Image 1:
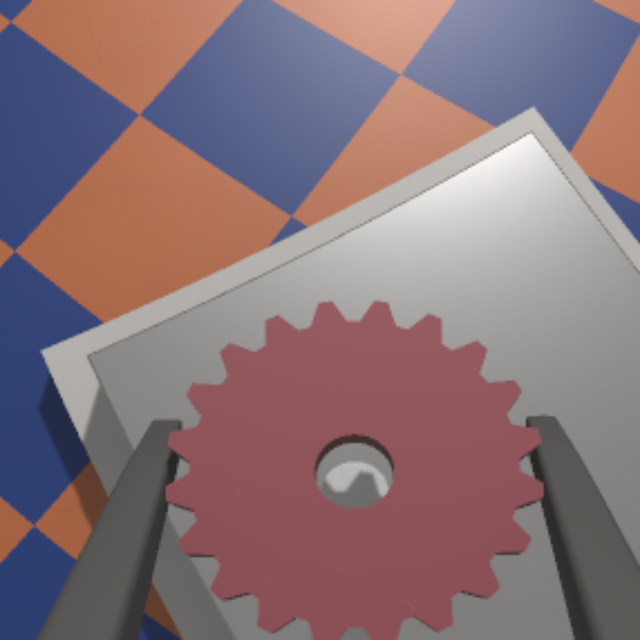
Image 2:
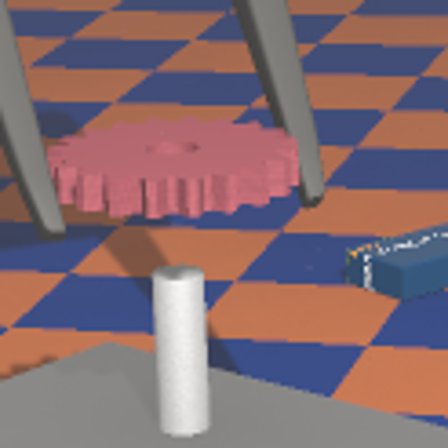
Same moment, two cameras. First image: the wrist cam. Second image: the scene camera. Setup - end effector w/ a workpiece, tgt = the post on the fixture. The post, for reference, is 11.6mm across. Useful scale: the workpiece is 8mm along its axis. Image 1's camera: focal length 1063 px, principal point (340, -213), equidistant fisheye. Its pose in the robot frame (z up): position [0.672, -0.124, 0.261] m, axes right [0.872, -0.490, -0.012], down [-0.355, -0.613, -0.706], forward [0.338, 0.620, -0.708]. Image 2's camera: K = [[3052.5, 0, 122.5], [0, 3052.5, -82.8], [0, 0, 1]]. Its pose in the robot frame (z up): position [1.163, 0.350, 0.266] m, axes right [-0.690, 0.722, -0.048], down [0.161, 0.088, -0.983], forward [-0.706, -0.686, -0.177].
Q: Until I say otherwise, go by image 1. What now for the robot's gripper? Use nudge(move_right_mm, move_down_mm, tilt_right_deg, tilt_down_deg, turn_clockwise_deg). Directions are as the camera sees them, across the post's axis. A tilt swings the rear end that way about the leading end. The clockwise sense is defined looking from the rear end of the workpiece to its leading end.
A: nudge(0.0, -0.1, 0, 0, 0)
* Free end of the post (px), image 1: (354, 492)
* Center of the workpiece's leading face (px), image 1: (354, 478)
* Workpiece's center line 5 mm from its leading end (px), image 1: (354, 473)
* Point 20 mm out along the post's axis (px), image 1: (354, 478)
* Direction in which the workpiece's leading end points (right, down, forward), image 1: [0.02, 0.71, 0.71]
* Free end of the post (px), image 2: (177, 272)
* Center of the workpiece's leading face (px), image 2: (173, 183)
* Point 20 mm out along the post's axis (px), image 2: (173, 186)
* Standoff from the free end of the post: 20.5 mm
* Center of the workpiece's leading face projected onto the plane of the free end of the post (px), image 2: (177, 272)
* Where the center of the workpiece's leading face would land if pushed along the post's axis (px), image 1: (354, 492)
